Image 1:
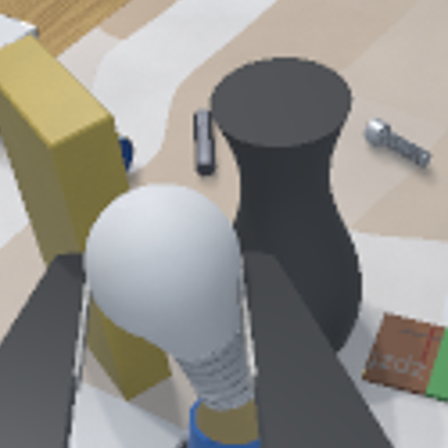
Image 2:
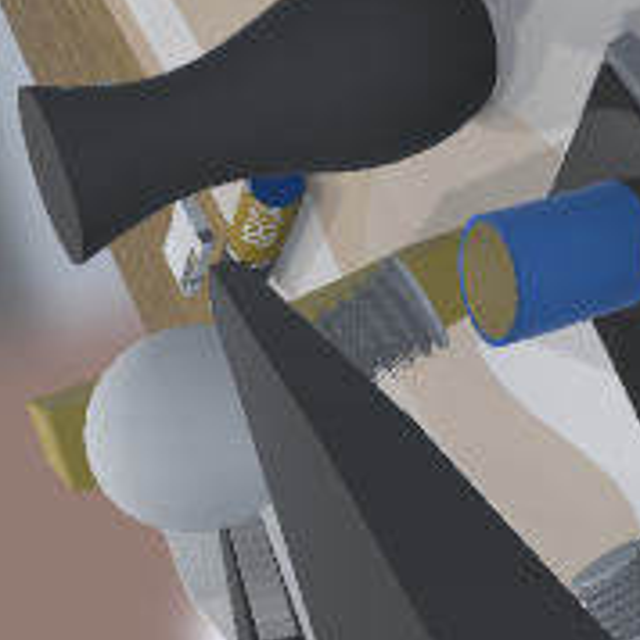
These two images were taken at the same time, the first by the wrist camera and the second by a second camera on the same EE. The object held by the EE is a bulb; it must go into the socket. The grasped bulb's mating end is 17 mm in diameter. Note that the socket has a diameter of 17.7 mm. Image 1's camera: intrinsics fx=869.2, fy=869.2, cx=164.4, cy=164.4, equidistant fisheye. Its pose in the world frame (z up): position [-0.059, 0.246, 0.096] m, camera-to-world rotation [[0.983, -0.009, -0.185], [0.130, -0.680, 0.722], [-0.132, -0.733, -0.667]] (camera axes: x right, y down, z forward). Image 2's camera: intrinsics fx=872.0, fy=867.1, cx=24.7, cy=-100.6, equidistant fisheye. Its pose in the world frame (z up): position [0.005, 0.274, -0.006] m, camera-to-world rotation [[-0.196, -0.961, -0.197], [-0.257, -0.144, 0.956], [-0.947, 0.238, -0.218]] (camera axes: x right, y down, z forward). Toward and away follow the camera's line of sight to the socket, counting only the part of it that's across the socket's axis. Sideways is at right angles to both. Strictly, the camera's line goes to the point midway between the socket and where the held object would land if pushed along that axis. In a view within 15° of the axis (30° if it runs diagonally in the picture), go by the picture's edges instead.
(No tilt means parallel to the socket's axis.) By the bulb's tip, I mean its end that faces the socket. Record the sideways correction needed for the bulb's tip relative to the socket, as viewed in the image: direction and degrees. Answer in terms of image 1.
Left, 26°
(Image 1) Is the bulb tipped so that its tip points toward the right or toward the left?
Its tip points toward the right.
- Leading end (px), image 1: [235, 383]
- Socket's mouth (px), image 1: [233, 417]
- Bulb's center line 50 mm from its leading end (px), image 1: [131, 208]
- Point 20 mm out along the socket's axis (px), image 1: [237, 351]
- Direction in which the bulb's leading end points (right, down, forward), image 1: [0.44, 0.80, 0.41]
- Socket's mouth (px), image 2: [488, 280]
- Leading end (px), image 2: [421, 299]
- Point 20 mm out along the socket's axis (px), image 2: [360, 310]
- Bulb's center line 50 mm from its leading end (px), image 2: [111, 468]
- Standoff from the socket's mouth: 10.8 mm
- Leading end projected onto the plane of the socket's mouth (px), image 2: [489, 282]
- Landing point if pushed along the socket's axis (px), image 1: [232, 418]
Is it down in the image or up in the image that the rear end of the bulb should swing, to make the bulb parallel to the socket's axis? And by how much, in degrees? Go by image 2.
Up, 21 degrees
